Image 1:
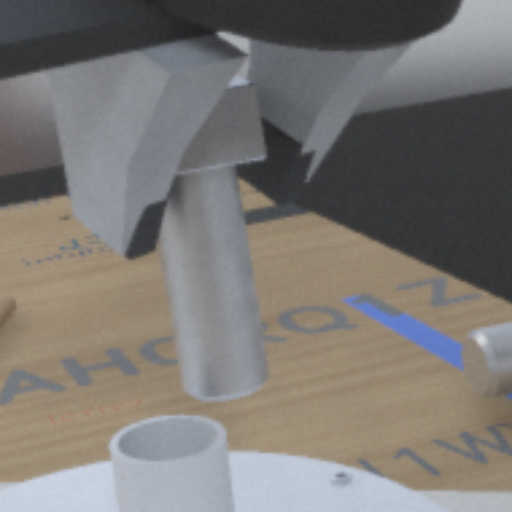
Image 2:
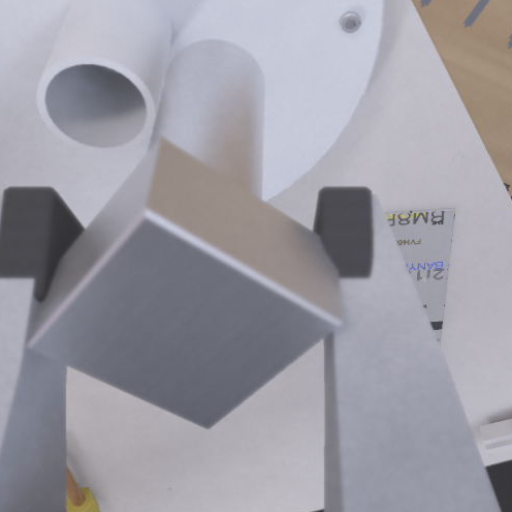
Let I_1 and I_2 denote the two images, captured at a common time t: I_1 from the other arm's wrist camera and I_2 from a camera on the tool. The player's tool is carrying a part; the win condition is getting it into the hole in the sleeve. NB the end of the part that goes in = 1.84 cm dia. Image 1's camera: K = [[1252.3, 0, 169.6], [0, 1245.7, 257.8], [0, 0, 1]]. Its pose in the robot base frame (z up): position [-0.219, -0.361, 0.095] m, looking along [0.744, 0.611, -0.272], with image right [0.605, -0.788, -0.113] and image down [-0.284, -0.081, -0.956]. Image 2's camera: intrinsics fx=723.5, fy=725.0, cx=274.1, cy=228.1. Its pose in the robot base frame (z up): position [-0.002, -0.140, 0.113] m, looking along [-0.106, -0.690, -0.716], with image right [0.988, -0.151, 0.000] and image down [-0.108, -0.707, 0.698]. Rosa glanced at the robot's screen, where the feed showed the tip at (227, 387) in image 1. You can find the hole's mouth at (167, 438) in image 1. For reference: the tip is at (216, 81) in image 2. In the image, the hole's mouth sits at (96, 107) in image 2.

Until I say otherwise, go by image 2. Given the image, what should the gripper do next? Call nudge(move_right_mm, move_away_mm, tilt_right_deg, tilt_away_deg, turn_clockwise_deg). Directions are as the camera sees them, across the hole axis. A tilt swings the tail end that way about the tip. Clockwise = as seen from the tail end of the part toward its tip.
nudge(-20.9, 12.8, 1, 4, 0)
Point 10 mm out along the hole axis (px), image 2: (86, 139)
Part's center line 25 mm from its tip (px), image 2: (205, 157)
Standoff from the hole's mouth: 0.7 mm
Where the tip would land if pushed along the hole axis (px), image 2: (216, 79)
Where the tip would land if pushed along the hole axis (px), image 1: (227, 391)
